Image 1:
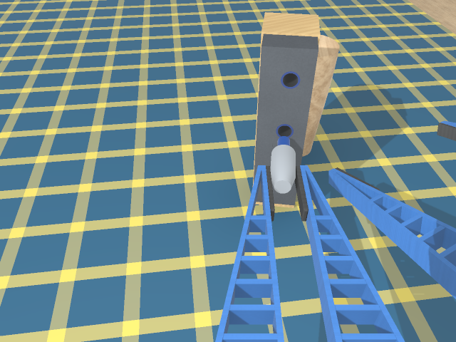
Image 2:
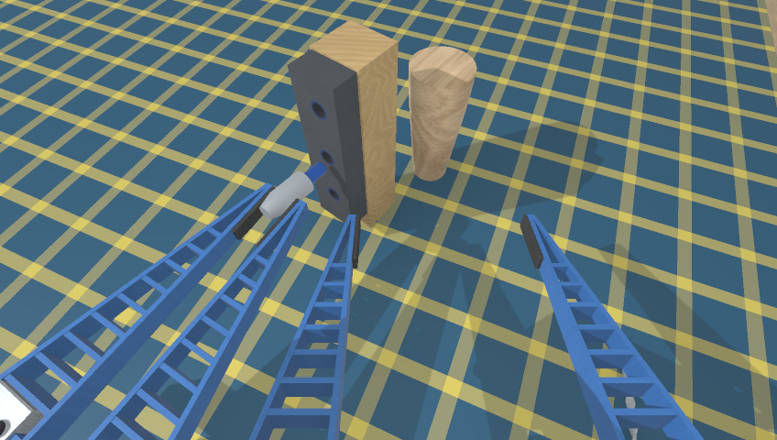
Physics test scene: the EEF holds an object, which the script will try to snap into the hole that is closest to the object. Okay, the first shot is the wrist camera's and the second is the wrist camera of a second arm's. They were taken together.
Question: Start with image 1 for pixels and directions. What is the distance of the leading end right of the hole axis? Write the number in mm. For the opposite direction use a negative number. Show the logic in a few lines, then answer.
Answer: Leading end at (283, 140), hole at (284, 131)
Gap along the axis ≈ 3.1 mm
Pushed straight in, it lands at (284, 136)
Its miss has a component of 0.4 px left
Scale that way ≈ 2.23 px/mm
Offset = 0.4 / 2.23 = 0.2 mm
Final answer: -0.2
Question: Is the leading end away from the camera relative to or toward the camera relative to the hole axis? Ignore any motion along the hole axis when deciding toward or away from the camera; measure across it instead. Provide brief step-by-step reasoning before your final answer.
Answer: Image 1: leading end at (283, 140), hole at (284, 131)
Image 2: leading end at (323, 166), hole at (327, 157)
Let g be the gap along the axis, d the offset away from image 1's camera, and s the offset to the right in image 1
s ≈ -0.2 mm
In image 1 it looks 4.0 mm out along the axis: 0.57 g + 0.82 d = 4.0
In image 2 it looks 3.7 mm out along the axis: 0.9 g + 0.34 d - 0.28 s = 3.7
Solving: g = 3.0 mm, d = 2.8 mm
Final answer: Away
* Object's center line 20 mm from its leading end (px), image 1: (283, 167)
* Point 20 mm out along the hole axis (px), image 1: (283, 159)
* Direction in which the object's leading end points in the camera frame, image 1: [0.12, -0.62, 0.78]
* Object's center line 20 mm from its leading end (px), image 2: (289, 194)
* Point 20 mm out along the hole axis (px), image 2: (293, 186)
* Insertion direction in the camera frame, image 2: [0.62, -0.65, 0.44]
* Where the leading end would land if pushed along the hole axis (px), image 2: (328, 161)
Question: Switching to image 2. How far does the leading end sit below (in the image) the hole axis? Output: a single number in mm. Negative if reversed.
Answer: 1.6
